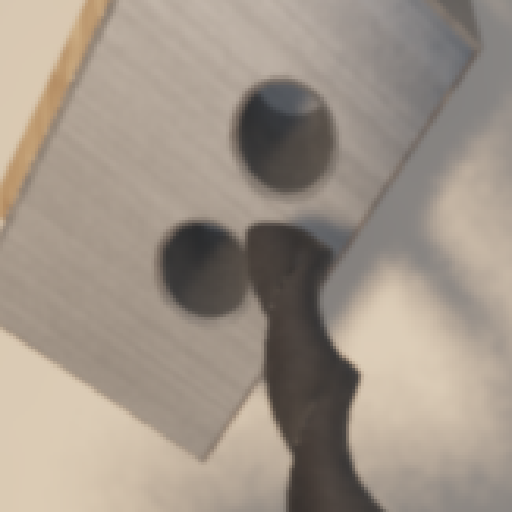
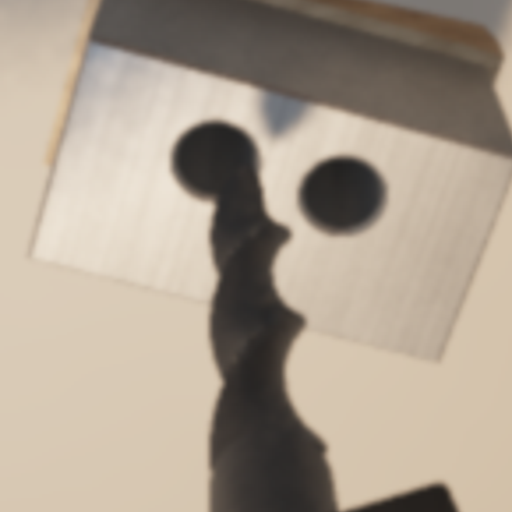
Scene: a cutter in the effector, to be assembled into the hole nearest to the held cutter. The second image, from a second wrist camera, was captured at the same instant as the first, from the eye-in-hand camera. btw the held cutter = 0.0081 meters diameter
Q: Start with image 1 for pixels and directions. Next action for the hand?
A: Tilt the cutter's back end 7° left and 4° closer to the camera, pivoting on its leading end. Move the cutter 1.0 mm left and 4.2 mm closer to the camera. Then slide it straight in.
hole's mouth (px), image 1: (285, 142)
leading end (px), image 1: (288, 245)
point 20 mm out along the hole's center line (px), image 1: (278, 220)
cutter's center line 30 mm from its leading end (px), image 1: (323, 429)
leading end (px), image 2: (248, 202)
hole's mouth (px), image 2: (215, 161)
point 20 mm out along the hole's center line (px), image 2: (207, 249)
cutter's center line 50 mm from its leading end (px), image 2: (268, 445)
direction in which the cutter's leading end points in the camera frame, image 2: [-0.07, -0.21, 0.98]
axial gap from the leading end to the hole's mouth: 13.5 mm
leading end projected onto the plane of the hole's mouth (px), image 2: (250, 146)
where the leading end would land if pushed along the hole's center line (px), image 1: (291, 192)
